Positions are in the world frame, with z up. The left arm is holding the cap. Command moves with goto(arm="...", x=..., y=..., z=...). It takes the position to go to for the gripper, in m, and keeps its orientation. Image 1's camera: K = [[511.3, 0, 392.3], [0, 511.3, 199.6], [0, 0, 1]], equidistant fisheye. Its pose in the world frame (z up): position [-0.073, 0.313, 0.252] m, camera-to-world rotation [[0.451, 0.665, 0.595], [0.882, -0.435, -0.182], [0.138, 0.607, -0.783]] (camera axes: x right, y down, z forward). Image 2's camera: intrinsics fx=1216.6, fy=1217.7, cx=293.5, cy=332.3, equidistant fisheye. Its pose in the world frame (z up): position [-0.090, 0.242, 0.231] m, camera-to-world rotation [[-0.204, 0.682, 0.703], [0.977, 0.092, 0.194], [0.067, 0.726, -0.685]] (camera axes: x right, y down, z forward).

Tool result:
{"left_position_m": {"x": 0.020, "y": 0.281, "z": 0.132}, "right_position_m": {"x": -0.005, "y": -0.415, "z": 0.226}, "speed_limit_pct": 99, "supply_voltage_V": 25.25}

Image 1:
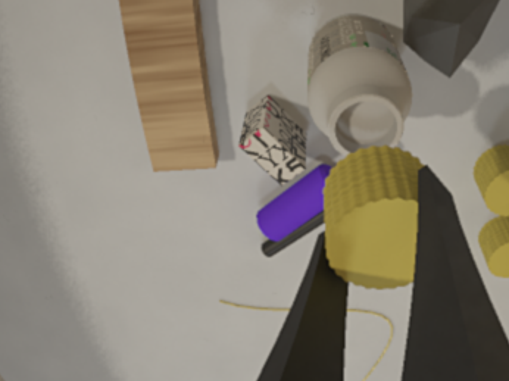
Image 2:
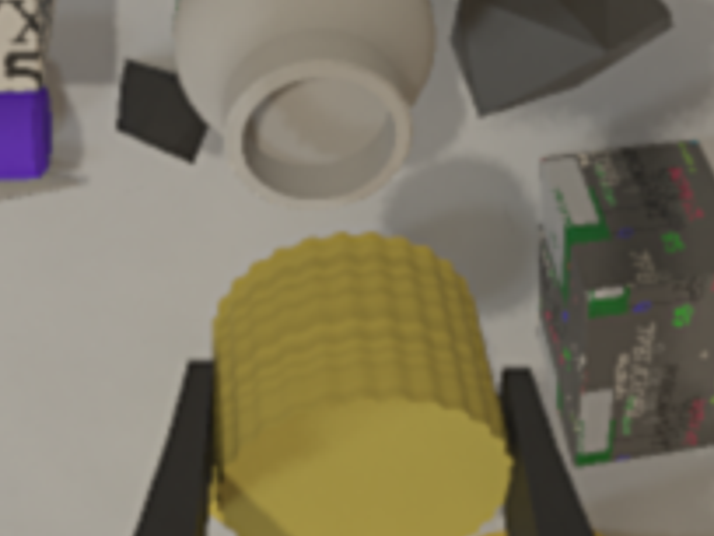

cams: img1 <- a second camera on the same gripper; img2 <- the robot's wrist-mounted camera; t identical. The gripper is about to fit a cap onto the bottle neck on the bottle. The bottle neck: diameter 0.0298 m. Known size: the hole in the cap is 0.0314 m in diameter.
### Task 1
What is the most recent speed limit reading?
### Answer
99%
